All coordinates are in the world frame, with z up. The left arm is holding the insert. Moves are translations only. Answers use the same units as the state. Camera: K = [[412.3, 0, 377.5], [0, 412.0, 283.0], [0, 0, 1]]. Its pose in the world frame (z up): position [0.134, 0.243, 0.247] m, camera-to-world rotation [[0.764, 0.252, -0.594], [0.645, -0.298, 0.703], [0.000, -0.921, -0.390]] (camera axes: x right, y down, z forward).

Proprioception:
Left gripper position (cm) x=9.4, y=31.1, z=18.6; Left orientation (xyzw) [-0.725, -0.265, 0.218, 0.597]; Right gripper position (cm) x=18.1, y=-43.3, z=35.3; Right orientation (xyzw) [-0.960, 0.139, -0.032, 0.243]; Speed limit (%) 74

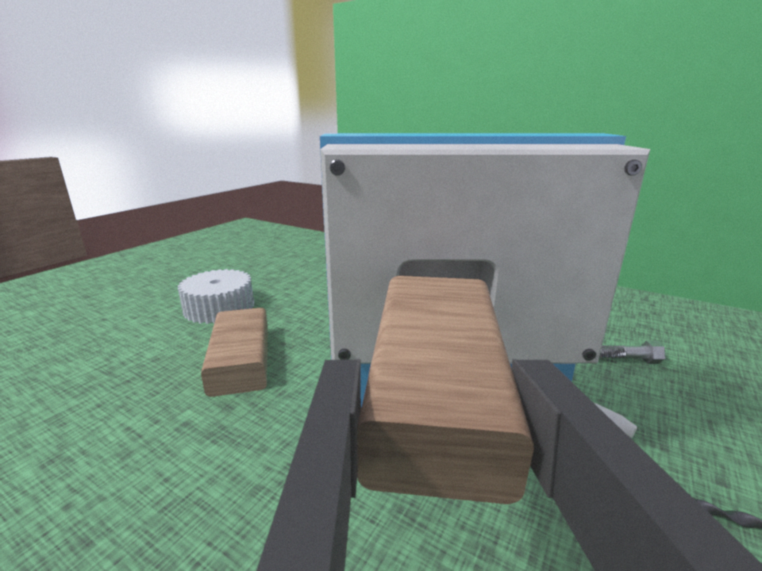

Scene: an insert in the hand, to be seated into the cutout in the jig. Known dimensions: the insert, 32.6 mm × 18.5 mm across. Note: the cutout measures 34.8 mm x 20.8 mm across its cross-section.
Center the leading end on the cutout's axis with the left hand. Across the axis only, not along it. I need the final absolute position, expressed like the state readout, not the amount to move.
x=9.8, y=31.4, z=18.6
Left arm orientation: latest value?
[-0.725, -0.265, 0.218, 0.597]
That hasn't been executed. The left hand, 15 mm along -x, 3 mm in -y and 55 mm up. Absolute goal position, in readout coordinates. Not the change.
x=7.9, y=30.8, z=24.1
